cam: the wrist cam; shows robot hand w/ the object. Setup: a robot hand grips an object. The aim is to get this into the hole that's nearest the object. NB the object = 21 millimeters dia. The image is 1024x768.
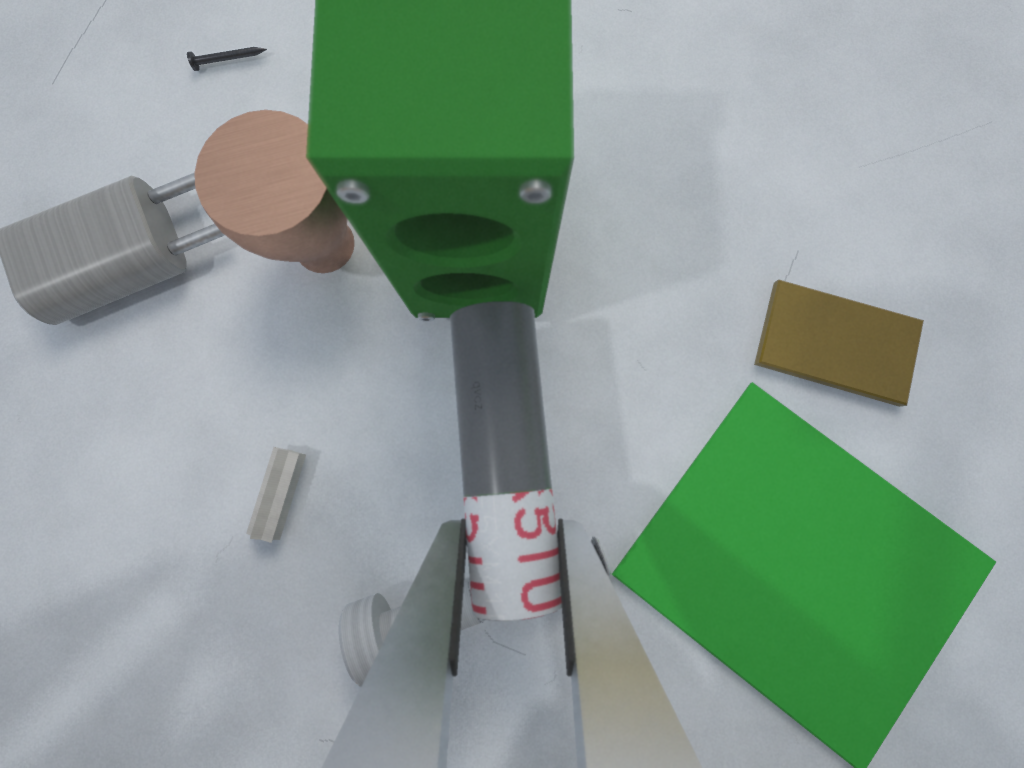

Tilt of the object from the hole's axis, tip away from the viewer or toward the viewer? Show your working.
If it were straight, the object would be seen about 74° from end-on
It's seen about 73° from end-on
Its tail end leans 74 - 73 = 1° toward the viewer, so its tip points away from the viewer
Answer: away

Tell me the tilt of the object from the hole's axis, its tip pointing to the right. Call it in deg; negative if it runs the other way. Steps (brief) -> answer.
Tip at (491, 314)
50 mm back along its center line: (510, 519)
If it were straight, that would be at (490, 519)
The difference has a component of 19.2 px to the right
At about 4.26 px/mm, that's 19.2 / 4.26 = 4.5 mm
Its tail end leans asin(4.5 / 50) = 5° that way, so its tip points to the left
Answer: -5

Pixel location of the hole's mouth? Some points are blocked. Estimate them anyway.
(467, 291)

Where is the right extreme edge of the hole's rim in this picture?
(513, 291)

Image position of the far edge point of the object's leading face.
(491, 325)

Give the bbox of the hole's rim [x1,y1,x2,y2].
[420, 275, 513, 304]

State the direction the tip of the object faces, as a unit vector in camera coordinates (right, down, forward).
[-0.09, -0.98, 0.17]

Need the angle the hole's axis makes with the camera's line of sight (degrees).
72

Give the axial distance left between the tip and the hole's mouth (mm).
6.0
